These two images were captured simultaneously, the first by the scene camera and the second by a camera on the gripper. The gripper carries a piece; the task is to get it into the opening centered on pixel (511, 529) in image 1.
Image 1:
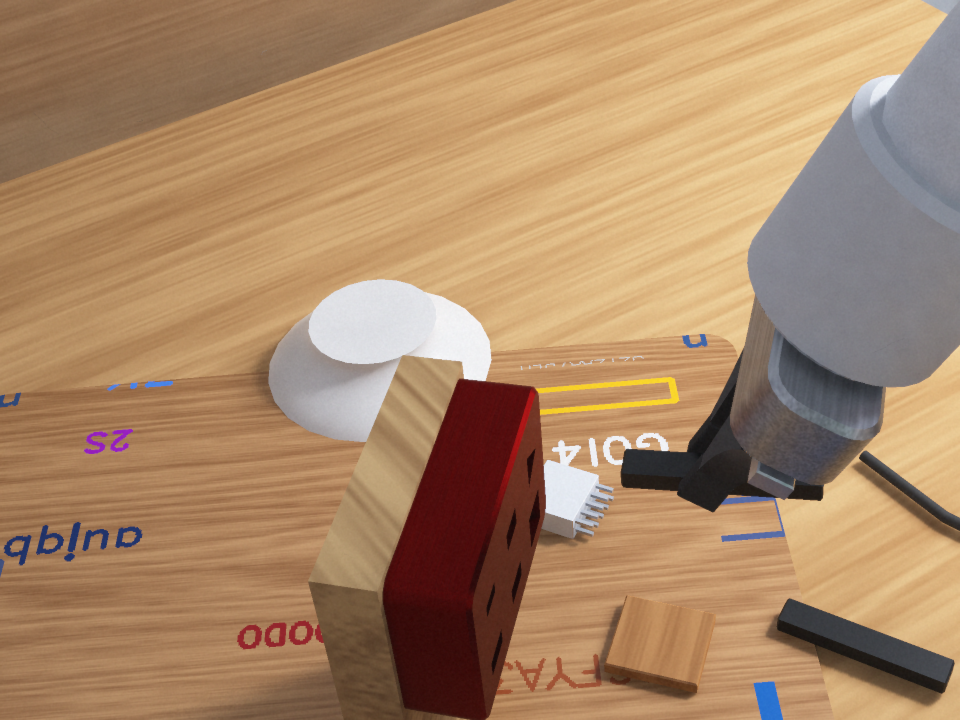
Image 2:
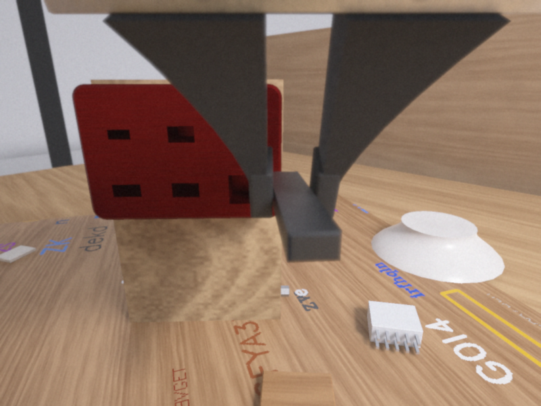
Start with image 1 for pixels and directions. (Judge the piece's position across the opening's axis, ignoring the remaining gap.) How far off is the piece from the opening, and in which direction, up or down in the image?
23 mm up
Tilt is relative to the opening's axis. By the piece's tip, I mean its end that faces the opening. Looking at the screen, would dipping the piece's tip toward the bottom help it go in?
No
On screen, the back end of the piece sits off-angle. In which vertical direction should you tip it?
Down
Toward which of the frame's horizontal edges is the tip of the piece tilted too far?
Toward the bottom edge
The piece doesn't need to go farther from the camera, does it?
No, it doesn't.
